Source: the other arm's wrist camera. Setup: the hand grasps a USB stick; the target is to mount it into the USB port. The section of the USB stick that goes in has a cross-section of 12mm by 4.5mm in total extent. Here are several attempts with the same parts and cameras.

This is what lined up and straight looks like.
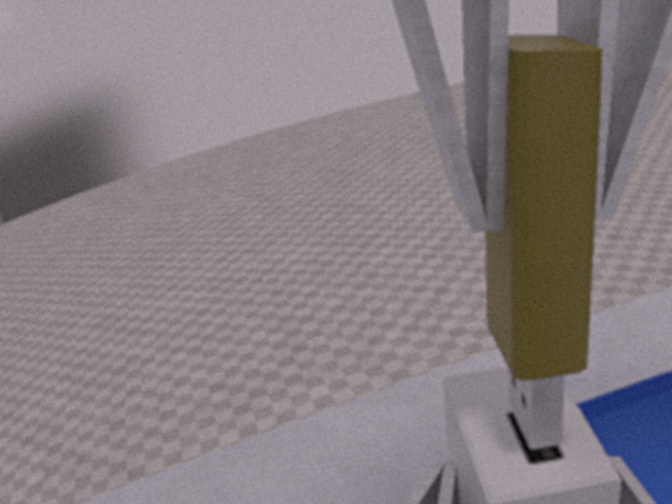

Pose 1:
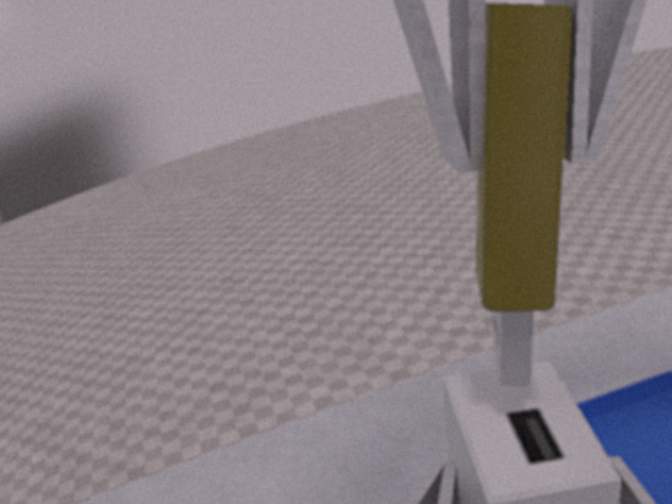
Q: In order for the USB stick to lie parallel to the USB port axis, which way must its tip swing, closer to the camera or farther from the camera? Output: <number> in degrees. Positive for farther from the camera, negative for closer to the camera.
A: 4

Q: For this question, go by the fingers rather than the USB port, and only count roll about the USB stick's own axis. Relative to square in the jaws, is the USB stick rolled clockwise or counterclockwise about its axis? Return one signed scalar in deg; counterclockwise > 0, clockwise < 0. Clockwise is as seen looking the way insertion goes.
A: -9

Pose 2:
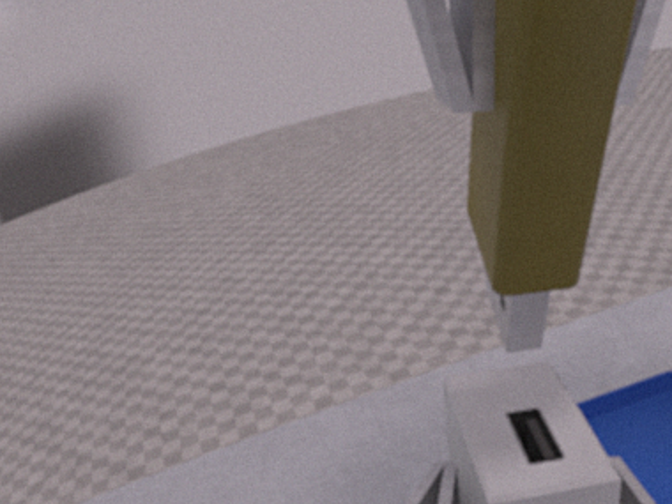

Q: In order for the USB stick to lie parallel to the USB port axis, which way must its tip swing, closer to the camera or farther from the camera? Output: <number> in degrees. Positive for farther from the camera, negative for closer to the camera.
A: -21

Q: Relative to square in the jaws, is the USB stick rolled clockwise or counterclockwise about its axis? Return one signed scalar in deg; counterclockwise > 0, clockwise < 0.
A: 0

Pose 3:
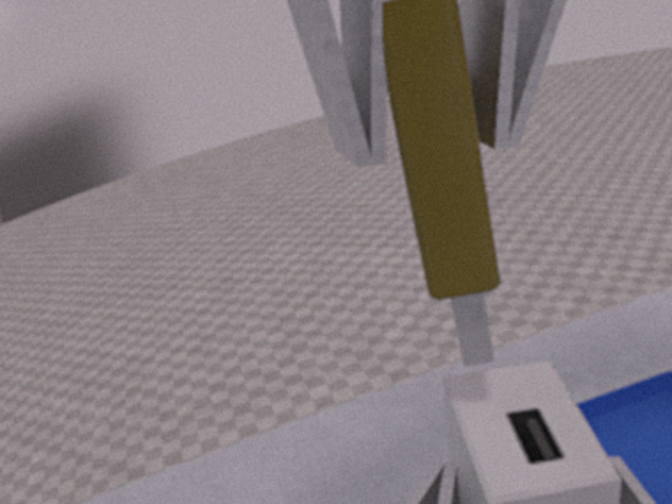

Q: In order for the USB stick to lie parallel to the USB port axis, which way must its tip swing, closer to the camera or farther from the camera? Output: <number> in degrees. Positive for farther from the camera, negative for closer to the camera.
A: -2

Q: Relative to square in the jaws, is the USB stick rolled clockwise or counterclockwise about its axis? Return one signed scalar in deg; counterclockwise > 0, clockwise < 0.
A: -23

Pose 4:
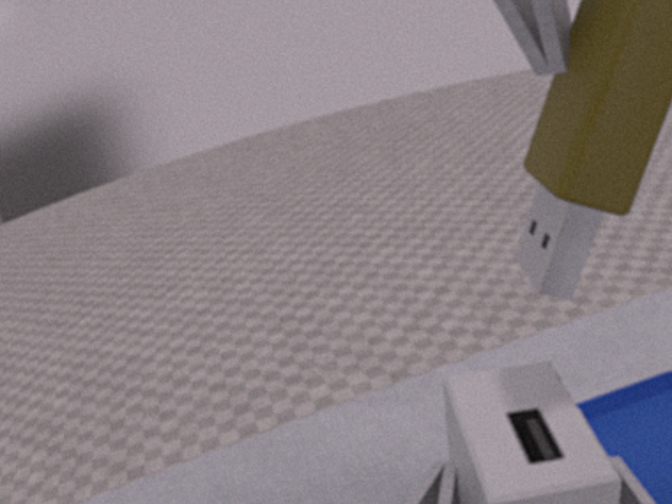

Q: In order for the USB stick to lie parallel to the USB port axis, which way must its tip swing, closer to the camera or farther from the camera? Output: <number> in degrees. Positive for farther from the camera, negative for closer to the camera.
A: 8

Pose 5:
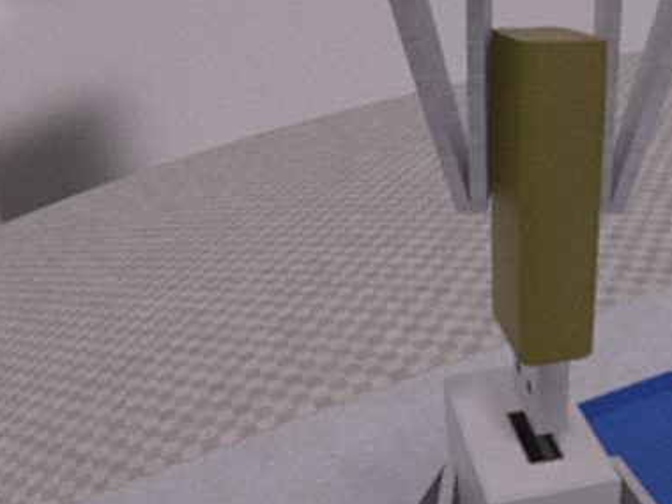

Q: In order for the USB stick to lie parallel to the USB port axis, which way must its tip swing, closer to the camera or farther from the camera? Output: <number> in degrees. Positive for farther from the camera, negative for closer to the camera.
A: 0

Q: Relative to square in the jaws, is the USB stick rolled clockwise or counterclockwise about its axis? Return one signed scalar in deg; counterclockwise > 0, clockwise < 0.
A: 17

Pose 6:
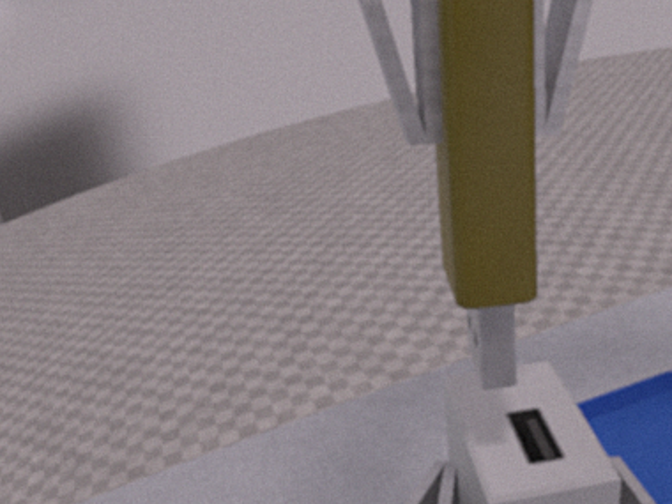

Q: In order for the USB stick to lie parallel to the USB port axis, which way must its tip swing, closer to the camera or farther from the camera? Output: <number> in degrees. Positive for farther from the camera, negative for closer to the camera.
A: 3

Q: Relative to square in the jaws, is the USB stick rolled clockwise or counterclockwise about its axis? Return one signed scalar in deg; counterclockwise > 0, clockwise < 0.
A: 0

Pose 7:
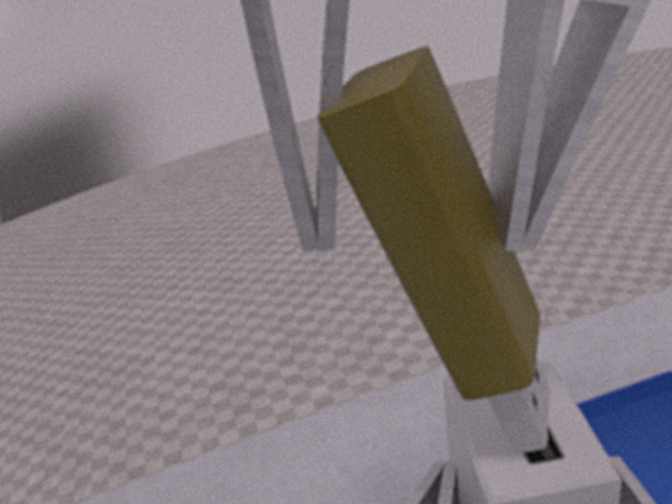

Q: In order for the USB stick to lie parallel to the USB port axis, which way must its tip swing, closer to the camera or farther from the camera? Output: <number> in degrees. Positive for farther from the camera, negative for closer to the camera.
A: -8

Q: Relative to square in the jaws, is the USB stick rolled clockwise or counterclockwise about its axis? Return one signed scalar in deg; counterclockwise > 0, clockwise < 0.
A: -21
